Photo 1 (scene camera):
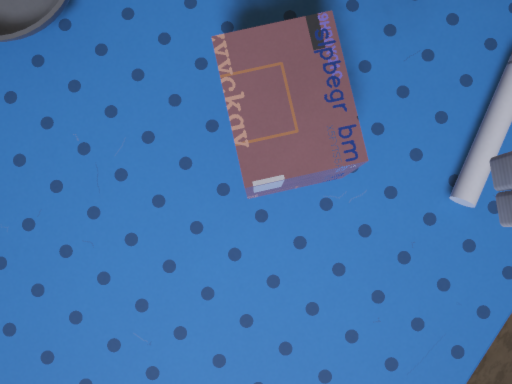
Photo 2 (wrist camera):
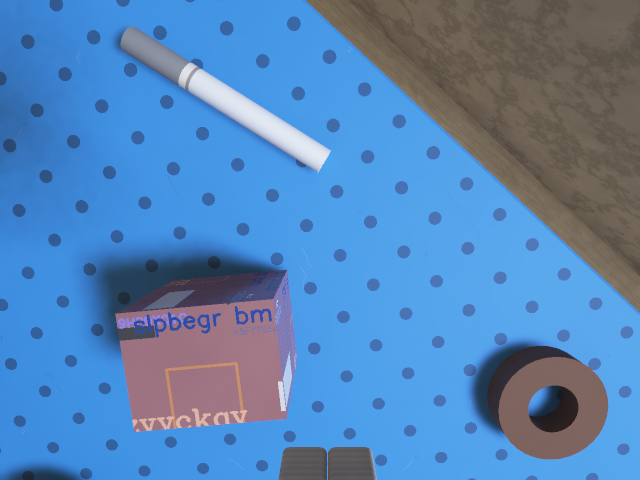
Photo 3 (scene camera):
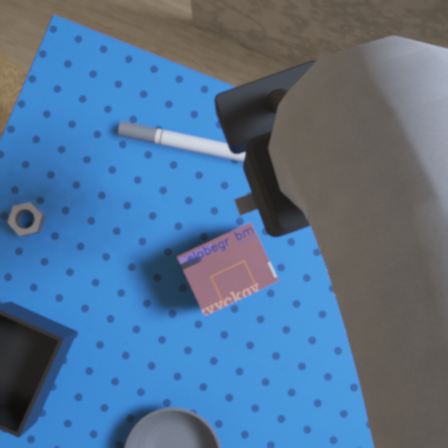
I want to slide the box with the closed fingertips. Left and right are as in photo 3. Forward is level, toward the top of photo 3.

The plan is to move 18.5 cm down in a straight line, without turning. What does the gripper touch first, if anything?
Nothing
